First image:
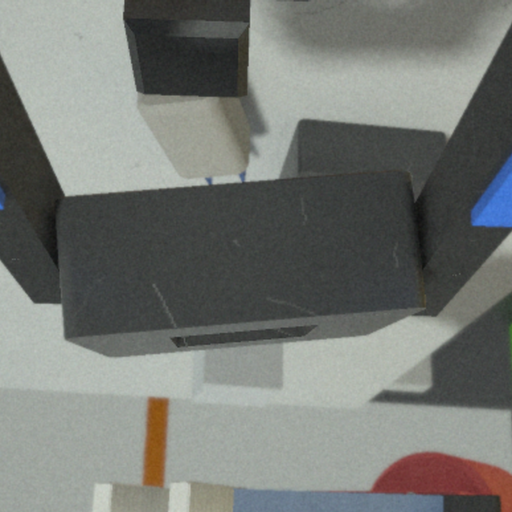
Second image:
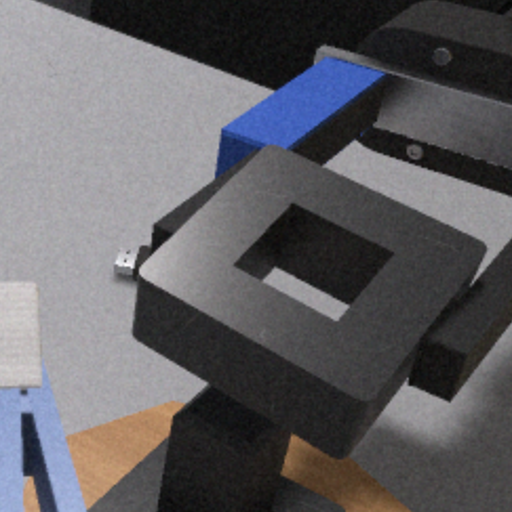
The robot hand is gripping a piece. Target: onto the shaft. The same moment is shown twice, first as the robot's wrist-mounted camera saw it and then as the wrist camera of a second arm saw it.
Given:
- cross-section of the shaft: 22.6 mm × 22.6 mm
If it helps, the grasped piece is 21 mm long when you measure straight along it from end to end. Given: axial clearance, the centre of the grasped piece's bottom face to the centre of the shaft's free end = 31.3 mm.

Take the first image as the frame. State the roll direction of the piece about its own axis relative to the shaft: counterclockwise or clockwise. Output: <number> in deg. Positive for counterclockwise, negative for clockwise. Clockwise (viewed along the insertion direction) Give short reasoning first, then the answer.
Across its leading end, its midline runs from [81, 233] to [380, 209]
Matched to the shaft, that would run from [82, 234] to [380, 209]
So it's rolled about 0°
Answer: 0

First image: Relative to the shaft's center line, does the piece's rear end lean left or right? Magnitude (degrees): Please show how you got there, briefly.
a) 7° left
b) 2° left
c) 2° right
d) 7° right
Leading end at [232, 221]
20 mm back along its center line: [242, 332]
If it were straight, that would be at [228, 327]
The difference has a component of 14.9 px right
At about 5.72 px/mm, that's 14.9 / 5.72 = 2.6 mm
Its rear end leans asin(2.6 / 20) = 7° that way, so its leading end points left
Answer: d

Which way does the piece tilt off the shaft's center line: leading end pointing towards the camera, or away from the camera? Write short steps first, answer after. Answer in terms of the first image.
If it were straight, the piece would be seen about 65° from end-on
It's seen about 78° from end-on
Its rear end leans 78 - 65 = 13° away from the camera, so its leading end points towards the camera
Answer: Towards

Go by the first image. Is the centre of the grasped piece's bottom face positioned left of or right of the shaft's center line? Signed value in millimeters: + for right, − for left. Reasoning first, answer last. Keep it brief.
Leading end at [232, 221], shaft at [188, 68]
Gap along the axis ≈ 31.3 mm
Pushed straight on, it lands at [237, 72]
Its miss has a component of 49.0 px right
Scale that way ≈ 5.24 px/mm
Offset = 49.0 / 5.24 = 9.4 mm
Answer: 9.4
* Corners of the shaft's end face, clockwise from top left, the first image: [134, 34], [238, 38], [237, 97], [144, 94]
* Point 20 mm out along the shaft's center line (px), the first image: [183, 161]
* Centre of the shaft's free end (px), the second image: [236, 407]
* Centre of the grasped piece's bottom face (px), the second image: [294, 322]
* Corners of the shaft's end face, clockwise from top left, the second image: [184, 409], [223, 374], [288, 406], [251, 443]
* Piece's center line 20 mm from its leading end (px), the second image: [312, 261]
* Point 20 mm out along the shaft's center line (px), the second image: [250, 343]
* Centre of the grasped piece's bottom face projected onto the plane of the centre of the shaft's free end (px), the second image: [268, 426]
